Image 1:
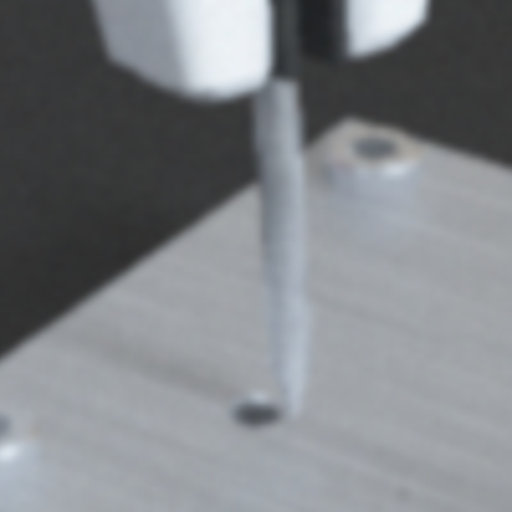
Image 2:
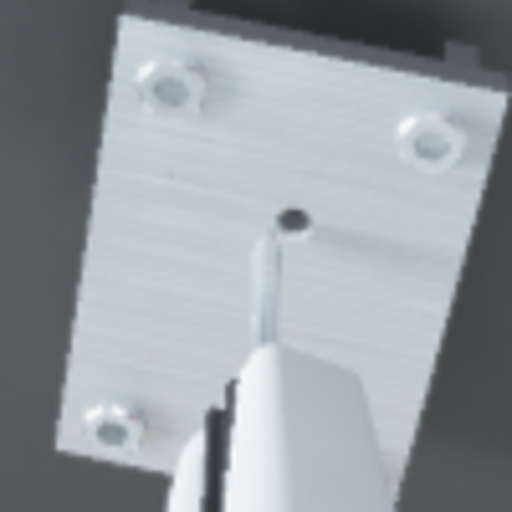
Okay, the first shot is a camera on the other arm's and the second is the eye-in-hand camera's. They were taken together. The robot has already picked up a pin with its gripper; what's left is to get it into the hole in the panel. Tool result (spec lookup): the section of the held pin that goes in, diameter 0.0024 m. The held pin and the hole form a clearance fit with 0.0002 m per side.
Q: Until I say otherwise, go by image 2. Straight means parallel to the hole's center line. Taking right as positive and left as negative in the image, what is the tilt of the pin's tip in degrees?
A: -5.9°

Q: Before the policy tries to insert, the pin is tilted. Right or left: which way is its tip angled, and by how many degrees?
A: Left, 5.9 degrees

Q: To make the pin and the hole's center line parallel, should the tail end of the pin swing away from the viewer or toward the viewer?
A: Toward

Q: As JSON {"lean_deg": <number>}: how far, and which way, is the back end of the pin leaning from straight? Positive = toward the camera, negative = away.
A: {"lean_deg": -3.7}

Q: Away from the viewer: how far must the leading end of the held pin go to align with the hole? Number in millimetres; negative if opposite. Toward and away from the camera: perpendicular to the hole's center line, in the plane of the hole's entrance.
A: -0.6

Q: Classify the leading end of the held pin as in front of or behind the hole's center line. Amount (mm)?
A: 0.6 mm behind
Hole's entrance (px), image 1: (254, 410)
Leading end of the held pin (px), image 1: (293, 415)
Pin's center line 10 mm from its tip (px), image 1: (284, 257)
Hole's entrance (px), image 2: (294, 223)
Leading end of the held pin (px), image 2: (268, 225)
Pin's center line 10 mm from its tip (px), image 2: (266, 303)
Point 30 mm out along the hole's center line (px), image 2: (256, 463)
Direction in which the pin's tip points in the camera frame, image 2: [0.03, -0.53, 0.85]
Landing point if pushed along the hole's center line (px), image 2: (268, 224)
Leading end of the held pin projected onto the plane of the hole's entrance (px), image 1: (293, 417)

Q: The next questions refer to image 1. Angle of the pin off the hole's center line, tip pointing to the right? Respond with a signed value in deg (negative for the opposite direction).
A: 3.0

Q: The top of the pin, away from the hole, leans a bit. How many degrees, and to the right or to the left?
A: 3.0° to the left
